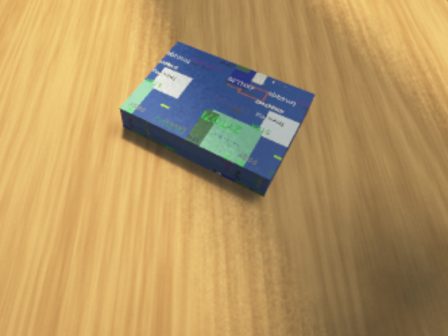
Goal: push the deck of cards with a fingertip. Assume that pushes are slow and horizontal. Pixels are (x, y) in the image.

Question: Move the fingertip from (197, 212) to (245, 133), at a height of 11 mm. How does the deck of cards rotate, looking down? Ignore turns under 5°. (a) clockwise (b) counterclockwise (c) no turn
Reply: b

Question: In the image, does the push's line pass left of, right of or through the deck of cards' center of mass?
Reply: Right of it

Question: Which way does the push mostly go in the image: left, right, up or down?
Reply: up
